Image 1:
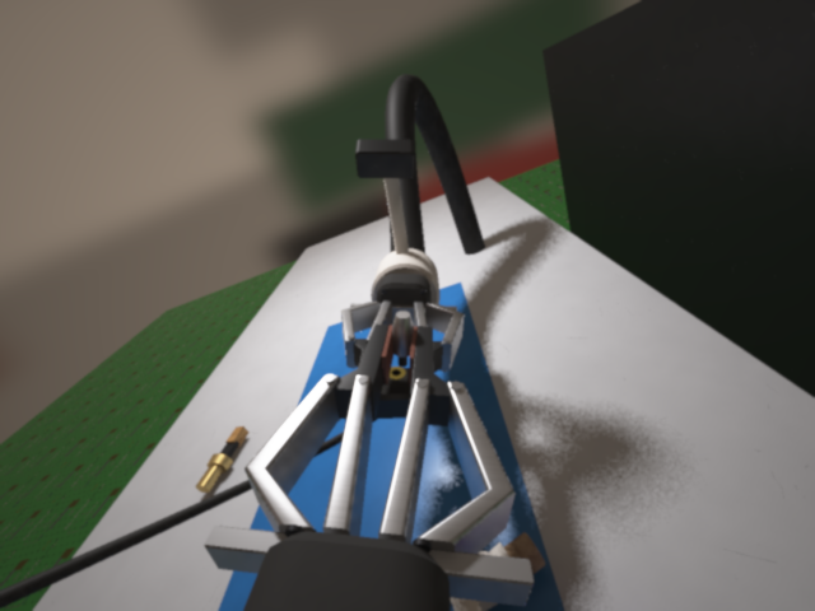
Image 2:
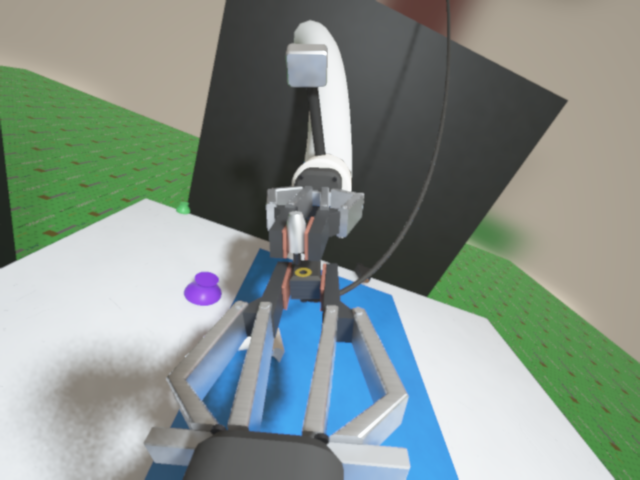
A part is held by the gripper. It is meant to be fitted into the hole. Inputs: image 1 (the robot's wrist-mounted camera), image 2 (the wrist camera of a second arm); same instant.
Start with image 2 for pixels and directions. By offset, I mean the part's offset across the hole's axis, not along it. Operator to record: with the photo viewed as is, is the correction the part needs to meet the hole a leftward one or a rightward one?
Rightward

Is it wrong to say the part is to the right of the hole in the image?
Yes

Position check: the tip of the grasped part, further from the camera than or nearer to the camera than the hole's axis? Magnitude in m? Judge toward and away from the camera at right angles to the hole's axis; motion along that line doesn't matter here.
further, 0.0009 m

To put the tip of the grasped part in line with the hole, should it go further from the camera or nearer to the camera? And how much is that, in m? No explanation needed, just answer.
nearer, 0.0009 m
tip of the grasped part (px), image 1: (402, 365)
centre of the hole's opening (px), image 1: (396, 372)
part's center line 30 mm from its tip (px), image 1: (403, 323)
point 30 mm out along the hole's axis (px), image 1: (396, 332)
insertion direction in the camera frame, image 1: [-0.01, 0.87, 0.50]
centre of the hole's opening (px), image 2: (303, 272)
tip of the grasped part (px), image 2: (297, 263)
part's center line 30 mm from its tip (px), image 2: (295, 222)
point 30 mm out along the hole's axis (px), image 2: (302, 231)
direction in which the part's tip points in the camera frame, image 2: [0.00, 0.92, 0.40]
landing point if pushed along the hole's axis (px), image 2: (297, 271)
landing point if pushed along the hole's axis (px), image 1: (402, 373)
